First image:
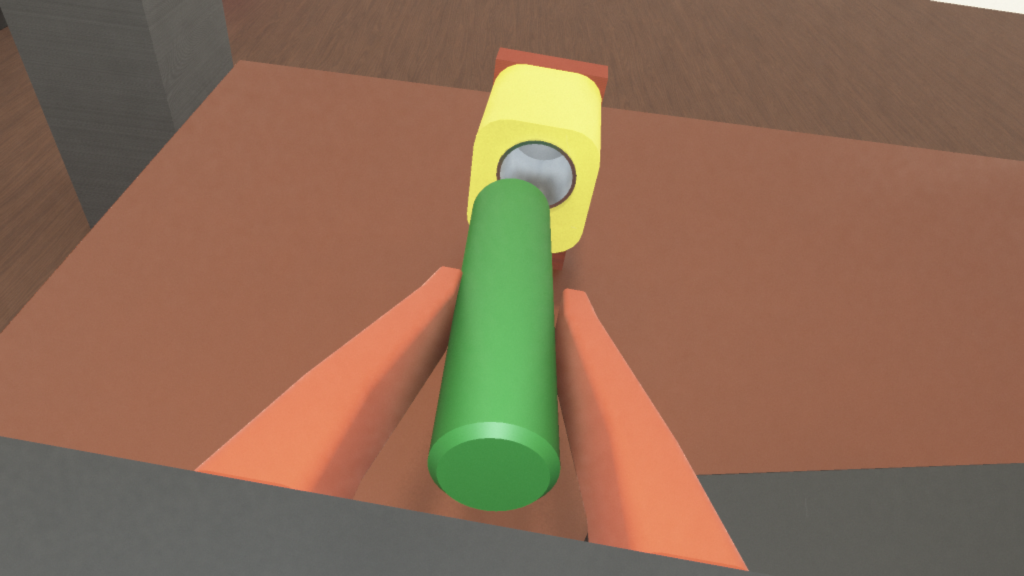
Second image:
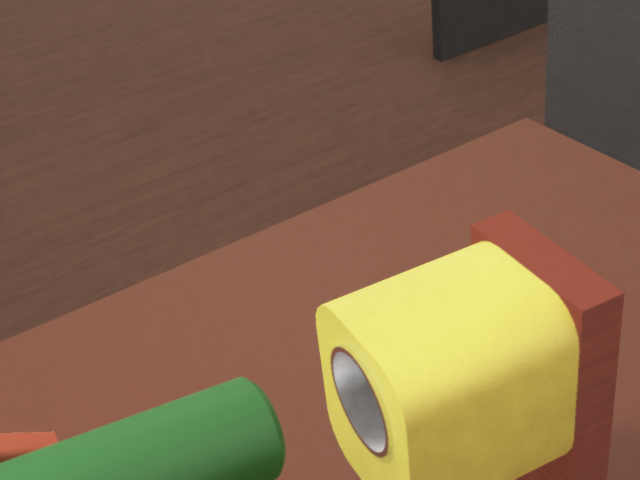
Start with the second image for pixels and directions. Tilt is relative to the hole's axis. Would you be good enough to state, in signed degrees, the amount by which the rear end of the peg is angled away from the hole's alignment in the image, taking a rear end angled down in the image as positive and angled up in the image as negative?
-2°

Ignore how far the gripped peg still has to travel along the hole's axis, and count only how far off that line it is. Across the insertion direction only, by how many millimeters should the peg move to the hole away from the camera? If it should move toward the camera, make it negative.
-4.9 mm

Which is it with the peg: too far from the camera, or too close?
Too far from the camera, 4.9 mm.

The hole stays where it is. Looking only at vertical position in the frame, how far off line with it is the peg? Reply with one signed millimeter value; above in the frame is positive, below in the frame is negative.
+4.0 mm

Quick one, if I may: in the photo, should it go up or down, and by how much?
Down, 4.0 mm

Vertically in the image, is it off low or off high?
High

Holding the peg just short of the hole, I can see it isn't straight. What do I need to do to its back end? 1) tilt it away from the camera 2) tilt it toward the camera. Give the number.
1
